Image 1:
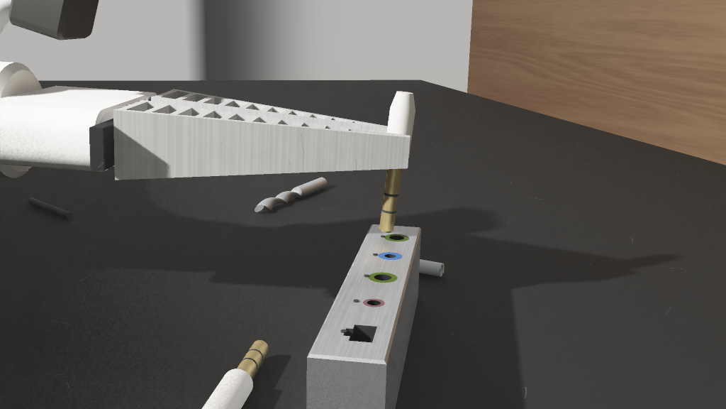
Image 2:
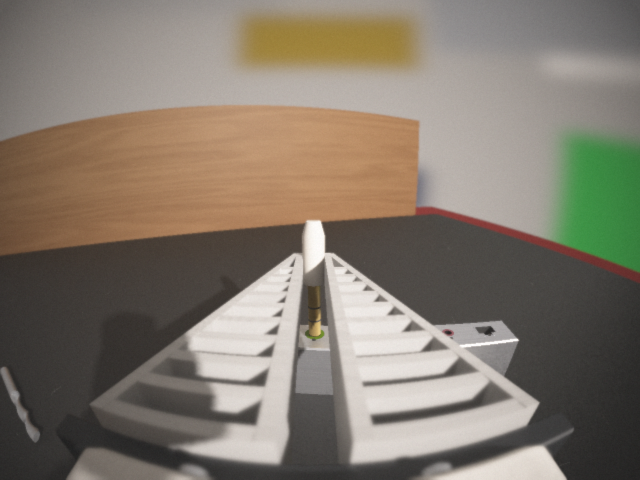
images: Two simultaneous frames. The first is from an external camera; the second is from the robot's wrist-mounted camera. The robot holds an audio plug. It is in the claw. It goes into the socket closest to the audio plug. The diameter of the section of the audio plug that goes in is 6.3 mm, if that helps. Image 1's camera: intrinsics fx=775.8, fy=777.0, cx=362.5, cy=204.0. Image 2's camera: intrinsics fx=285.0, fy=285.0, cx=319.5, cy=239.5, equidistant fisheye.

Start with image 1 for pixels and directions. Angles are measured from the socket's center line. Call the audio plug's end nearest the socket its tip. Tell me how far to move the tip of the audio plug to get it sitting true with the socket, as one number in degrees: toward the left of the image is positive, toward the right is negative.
-5.5°
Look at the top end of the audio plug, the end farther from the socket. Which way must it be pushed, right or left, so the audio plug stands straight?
Left
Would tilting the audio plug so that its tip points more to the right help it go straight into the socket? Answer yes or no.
yes
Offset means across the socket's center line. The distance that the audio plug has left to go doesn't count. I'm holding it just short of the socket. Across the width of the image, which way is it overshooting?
To the left.
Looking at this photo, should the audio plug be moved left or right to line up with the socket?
It should be moved right.
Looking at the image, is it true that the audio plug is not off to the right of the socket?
Yes
